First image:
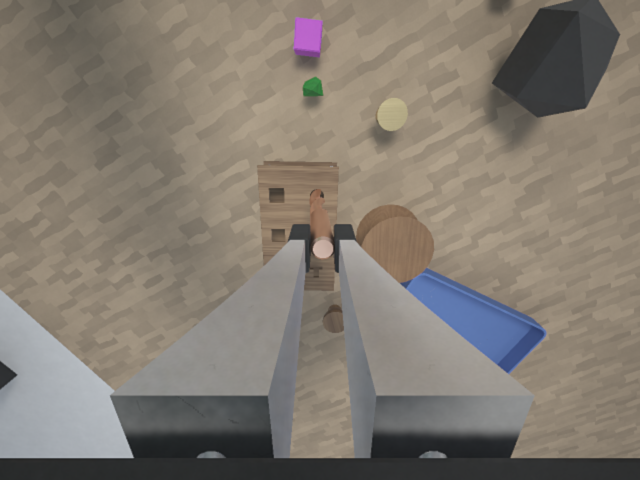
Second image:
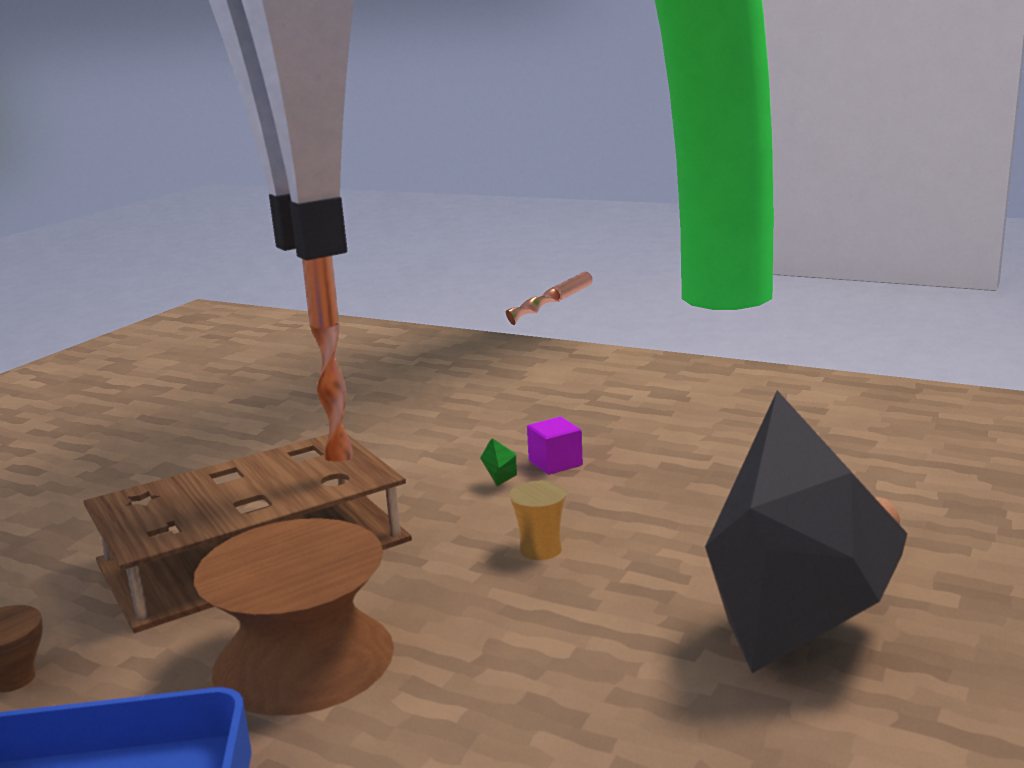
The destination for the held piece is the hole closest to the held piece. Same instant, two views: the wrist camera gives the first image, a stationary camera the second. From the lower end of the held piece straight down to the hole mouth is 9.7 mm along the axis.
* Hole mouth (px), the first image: (317, 196)
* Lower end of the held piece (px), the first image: (316, 195)
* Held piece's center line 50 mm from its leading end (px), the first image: (318, 211)
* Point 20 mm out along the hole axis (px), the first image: (316, 201)
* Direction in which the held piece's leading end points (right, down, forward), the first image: [-0.05, -0.39, 0.92]
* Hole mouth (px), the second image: (335, 479)
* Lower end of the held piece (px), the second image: (339, 458)
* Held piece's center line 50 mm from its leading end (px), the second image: (328, 356)
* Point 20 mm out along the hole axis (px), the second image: (330, 439)
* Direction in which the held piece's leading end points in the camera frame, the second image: [0.04, 0.92, 0.39]
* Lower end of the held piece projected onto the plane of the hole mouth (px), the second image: (341, 477)
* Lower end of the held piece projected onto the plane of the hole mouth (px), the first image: (316, 192)
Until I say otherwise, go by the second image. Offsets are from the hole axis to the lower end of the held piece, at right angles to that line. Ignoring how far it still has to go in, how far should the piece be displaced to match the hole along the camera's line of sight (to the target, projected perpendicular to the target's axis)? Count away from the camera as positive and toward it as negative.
-1.4 mm
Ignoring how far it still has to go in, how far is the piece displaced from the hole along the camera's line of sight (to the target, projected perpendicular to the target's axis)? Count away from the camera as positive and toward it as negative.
+1.4 mm
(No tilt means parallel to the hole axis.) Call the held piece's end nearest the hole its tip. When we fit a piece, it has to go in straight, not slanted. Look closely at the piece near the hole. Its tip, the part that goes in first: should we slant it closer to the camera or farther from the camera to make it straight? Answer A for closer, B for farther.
A
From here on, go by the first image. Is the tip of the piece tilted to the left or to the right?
The tip is tilted to the left.
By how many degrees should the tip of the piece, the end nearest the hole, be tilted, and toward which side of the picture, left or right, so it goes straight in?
3° to the right
